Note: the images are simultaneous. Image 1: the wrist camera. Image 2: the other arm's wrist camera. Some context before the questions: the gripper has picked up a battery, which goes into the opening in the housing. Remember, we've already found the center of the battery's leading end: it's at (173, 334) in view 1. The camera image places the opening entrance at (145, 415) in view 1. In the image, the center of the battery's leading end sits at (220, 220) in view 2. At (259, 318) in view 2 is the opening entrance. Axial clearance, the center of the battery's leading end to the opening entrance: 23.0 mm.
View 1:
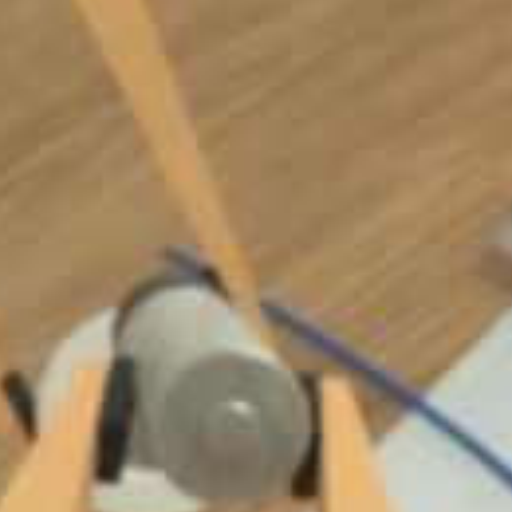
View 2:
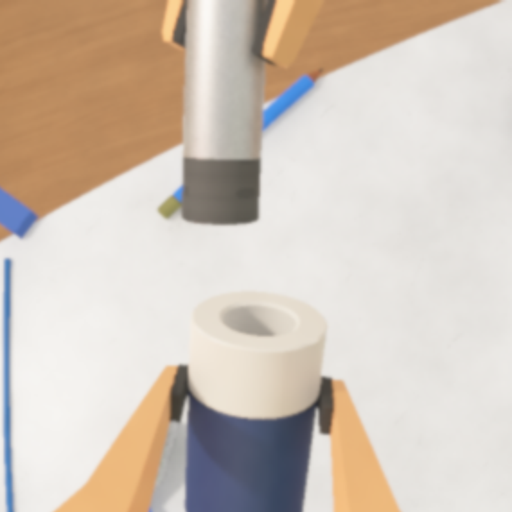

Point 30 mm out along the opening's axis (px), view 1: (133, 434)
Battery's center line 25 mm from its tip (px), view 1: (198, 375)
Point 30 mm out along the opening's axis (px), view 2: (272, 176)
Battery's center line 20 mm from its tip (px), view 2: (223, 112)
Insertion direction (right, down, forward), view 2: [-0.10, 0.84, 0.53]
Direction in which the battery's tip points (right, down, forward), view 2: [-0.05, 0.93, 0.37]
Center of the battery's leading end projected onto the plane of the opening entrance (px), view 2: (213, 330)
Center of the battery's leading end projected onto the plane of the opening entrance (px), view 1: (179, 330)
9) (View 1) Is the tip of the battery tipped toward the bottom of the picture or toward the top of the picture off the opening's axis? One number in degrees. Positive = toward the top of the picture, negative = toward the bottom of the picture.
8
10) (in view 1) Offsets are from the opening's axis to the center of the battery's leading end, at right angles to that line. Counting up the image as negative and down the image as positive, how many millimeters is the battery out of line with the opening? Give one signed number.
-10.8 mm
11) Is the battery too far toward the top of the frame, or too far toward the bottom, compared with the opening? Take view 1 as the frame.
Too far toward the top
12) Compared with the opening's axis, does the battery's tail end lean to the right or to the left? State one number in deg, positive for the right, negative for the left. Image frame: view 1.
8
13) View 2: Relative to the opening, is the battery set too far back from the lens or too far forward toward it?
Too far forward toward the lens, 7.3 mm.
